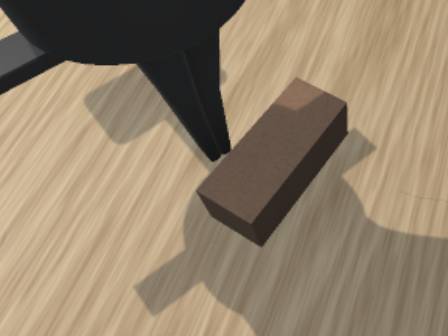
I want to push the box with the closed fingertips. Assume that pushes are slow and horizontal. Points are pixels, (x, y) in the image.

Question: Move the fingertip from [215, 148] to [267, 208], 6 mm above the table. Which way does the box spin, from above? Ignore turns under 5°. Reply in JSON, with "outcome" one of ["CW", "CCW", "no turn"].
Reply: {"outcome": "CCW"}
